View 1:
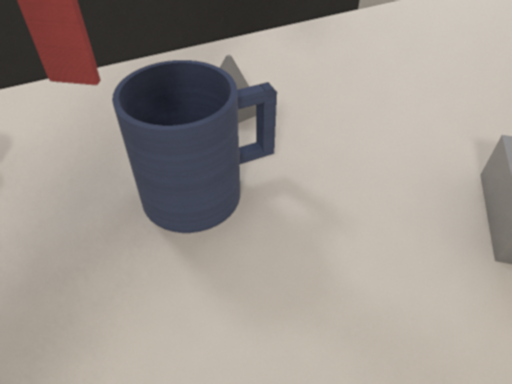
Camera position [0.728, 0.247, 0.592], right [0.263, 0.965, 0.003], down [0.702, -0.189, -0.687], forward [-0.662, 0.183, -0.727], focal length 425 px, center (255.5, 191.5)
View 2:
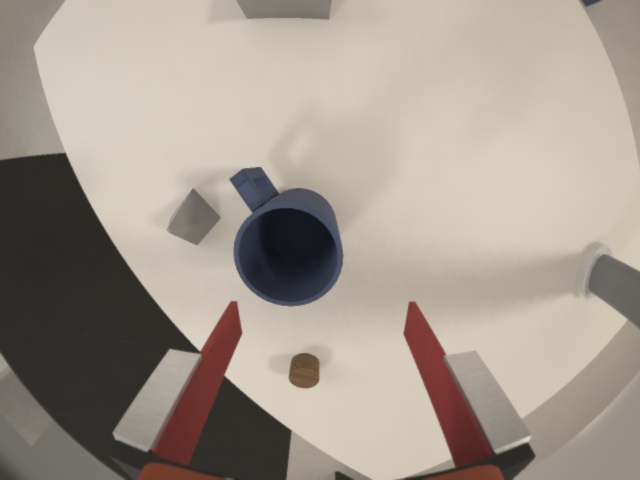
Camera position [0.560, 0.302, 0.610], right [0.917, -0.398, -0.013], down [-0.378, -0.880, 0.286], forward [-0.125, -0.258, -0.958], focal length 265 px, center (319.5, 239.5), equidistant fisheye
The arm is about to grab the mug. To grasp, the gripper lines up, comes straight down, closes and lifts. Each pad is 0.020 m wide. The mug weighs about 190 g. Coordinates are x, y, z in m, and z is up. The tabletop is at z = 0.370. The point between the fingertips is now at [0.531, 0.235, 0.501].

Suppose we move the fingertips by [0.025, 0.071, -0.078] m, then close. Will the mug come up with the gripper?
No.

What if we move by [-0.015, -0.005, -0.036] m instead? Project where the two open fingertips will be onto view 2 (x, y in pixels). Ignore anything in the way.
[240, 299] and [370, 301]

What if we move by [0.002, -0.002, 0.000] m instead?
[246, 319] and [410, 319]

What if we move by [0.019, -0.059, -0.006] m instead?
[321, 376] and [449, 367]

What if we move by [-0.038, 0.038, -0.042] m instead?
[186, 251] and [310, 253]
